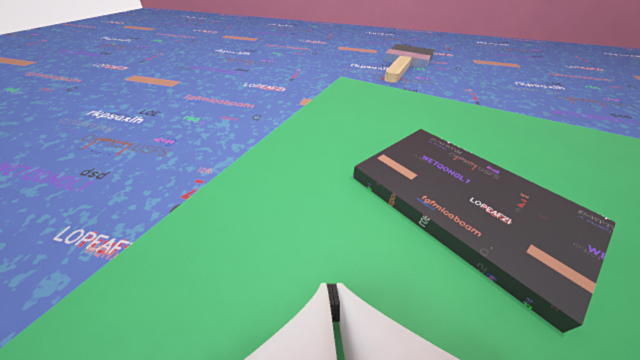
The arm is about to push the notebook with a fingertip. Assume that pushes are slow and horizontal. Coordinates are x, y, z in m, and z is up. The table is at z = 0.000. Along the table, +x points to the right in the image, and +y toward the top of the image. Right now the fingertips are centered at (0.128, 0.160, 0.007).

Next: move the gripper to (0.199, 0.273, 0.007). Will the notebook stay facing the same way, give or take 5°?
No
